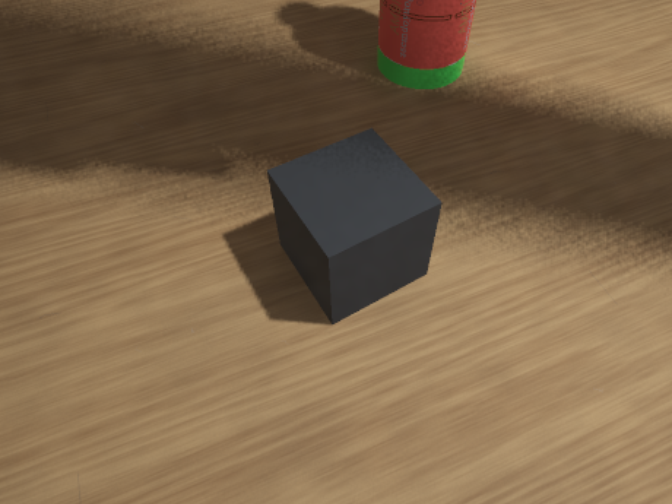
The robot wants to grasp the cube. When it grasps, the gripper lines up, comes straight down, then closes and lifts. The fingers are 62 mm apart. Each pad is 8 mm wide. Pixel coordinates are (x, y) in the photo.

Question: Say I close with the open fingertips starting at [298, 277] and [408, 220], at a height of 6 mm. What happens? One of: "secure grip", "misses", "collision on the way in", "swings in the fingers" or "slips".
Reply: secure grip
